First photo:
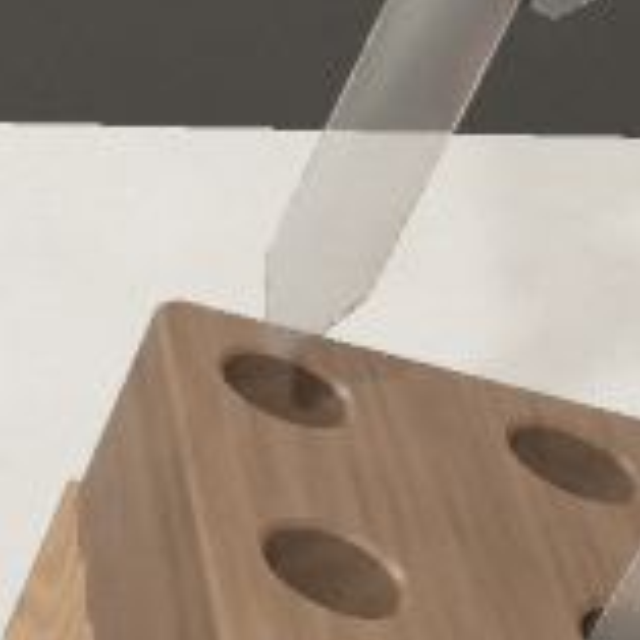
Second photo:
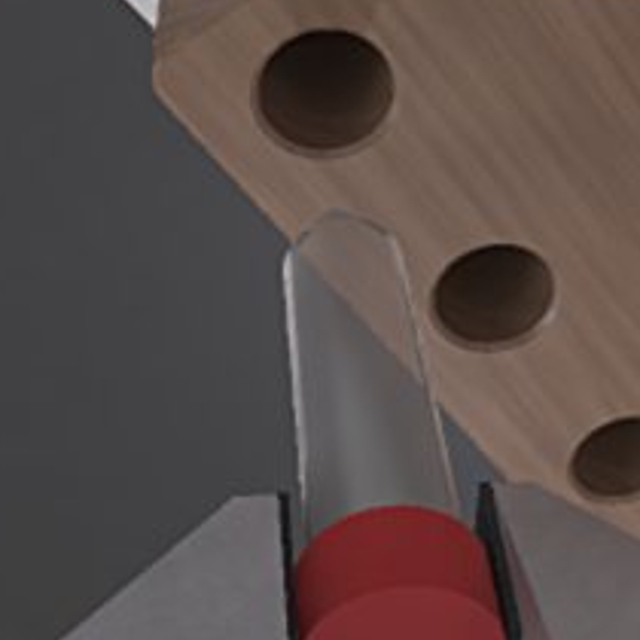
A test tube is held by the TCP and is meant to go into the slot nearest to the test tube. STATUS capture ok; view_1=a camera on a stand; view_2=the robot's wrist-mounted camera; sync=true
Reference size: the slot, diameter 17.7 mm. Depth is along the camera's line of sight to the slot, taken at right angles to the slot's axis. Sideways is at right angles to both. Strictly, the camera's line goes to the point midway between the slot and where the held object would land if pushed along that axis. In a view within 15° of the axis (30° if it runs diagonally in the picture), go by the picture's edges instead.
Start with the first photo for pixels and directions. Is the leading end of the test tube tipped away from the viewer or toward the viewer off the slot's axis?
Toward
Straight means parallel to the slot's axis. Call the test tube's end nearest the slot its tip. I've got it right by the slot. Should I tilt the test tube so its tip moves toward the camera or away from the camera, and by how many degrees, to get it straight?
Tip away from the camera, 4.1°
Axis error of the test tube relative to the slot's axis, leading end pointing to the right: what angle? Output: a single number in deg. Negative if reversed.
-1.2
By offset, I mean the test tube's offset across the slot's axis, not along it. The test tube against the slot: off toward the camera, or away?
toward the camera
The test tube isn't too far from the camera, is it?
No, it isn't.
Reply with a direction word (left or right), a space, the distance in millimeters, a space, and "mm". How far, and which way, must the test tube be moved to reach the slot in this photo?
right 2.8 mm
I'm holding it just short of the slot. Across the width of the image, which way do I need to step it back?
To the right.
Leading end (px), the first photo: (278, 352)
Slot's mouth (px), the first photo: (287, 385)
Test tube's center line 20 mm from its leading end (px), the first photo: (341, 225)
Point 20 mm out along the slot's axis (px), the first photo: (343, 265)
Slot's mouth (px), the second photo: (326, 94)
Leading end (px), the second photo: (335, 217)
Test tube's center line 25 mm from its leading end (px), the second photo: (353, 327)
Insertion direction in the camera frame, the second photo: [-0.02, -0.57, 0.82]
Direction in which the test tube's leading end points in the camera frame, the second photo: [-0.02, -0.51, 0.86]
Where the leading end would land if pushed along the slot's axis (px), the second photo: (329, 175)
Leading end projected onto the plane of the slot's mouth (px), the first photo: (249, 413)
